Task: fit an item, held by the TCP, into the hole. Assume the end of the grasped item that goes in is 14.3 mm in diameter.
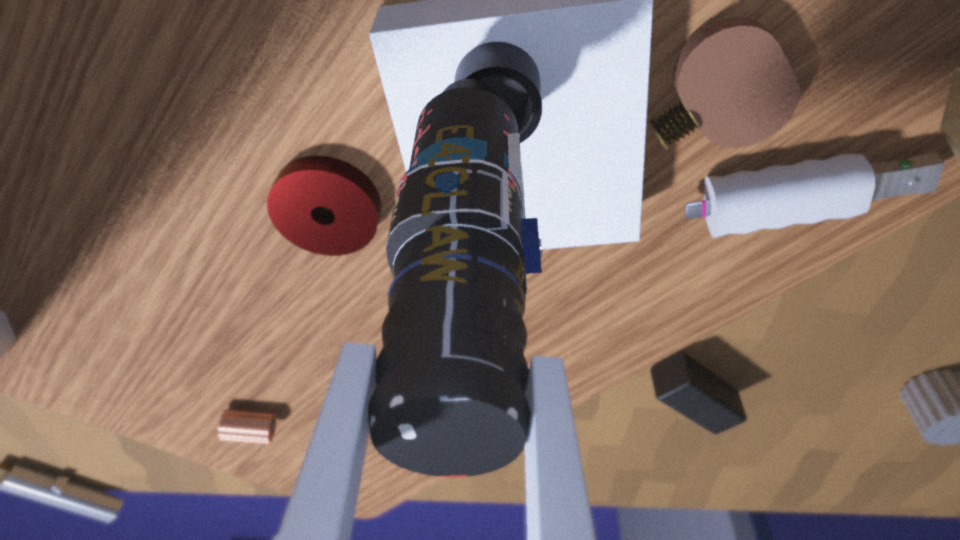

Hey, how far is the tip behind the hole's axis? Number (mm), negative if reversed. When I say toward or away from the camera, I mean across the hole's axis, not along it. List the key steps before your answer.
Tip at (469, 106), hole at (496, 110)
Gap along the axis ≈ 0.6 mm
Pushed straight in, it lands at (469, 105)
Its miss has a component of 3.7 px toward the viewer
Scale that way ≈ 3.9 px/mm
Offset = 3.7 / 3.9 = 0.9 mm
Answer: -0.9

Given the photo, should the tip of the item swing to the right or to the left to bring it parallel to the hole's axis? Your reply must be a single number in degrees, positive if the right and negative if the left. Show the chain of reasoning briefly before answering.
Tip at (469, 106)
50 mm back along its center line: (459, 252)
If it were straight, that would be at (456, 251)
The difference has a component of 3.1 px to the right
At about 5.82 px/mm, that's 3.1 / 5.82 = 0.5 mm
Its tail end leans asin(0.5 / 50) = 1° that way, so its tip points to the left
Answer: 1

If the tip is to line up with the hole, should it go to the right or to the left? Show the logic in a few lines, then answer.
Tip at (469, 106), hole at (496, 110)
Gap along the axis ≈ 0.6 mm
Pushed straight in, it lands at (469, 105)
Its miss has a component of 27.7 px to the left
Scale that way ≈ 4.3 px/mm
Offset = 27.7 / 4.3 = 6.4 mm
Answer: Right

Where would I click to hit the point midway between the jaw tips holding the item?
(452, 371)

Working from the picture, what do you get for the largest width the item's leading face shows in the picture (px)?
59 px

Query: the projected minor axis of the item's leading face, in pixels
53 px

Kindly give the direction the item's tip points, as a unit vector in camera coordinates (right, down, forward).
[0.02, -0.70, 0.72]

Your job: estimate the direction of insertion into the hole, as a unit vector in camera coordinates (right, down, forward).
[0.03, -0.70, 0.72]
